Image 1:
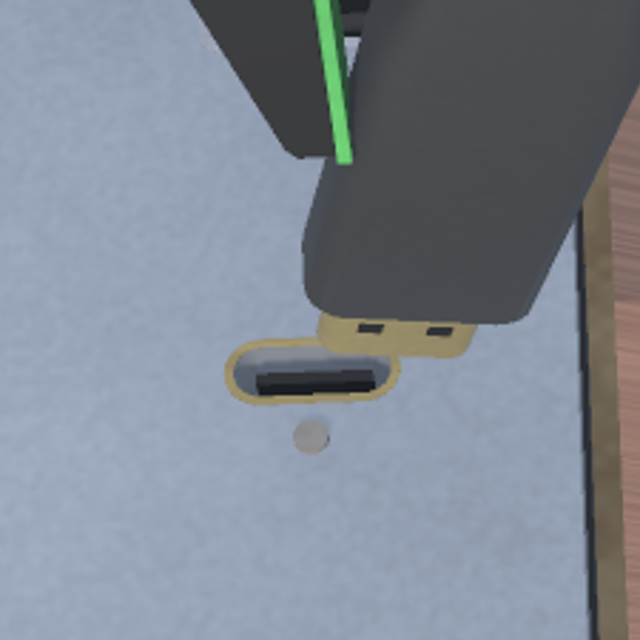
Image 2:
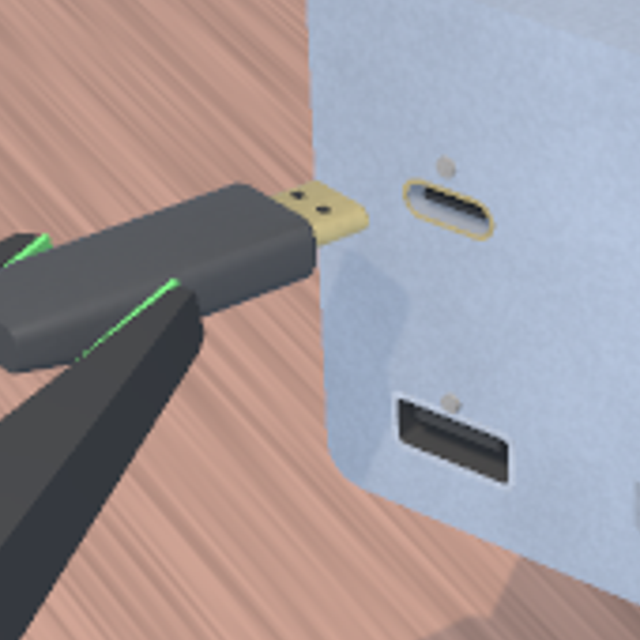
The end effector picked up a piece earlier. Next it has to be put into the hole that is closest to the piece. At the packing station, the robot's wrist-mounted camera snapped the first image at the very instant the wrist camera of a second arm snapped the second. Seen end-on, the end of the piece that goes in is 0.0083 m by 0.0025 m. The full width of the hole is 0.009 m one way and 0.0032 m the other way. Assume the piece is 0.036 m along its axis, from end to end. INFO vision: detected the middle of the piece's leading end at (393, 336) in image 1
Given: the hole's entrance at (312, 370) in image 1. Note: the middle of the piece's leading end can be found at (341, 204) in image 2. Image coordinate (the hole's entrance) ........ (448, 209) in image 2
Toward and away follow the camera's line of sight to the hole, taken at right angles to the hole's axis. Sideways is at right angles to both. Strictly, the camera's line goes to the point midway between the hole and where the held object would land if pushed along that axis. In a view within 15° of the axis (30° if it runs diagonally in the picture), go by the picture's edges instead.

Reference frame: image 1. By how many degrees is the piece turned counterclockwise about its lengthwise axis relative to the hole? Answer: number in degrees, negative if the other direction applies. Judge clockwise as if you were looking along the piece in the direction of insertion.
3
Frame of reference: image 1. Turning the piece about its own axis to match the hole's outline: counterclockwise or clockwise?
Clockwise
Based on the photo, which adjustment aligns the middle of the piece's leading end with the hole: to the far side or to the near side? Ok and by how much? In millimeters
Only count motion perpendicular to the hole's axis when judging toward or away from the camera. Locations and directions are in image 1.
3.9 mm to the far side
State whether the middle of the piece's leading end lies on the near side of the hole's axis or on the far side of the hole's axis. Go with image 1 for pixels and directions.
Near side
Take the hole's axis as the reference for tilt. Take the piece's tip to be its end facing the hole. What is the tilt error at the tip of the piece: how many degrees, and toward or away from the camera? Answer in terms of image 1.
6° away from the camera
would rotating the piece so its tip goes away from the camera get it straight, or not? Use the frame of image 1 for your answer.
no
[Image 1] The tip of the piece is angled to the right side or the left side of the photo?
It is angled to the left side.
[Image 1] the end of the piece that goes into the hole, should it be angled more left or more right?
right
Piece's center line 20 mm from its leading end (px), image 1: (467, 143)
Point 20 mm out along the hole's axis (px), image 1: (264, 171)
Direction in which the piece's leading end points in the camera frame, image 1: [-0.25, 0.34, 0.91]
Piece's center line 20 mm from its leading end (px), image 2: (152, 273)
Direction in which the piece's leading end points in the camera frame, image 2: [0.75, -0.32, 0.57]
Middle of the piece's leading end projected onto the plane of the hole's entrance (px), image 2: (399, 163)
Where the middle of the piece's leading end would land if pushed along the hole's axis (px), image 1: (406, 412)
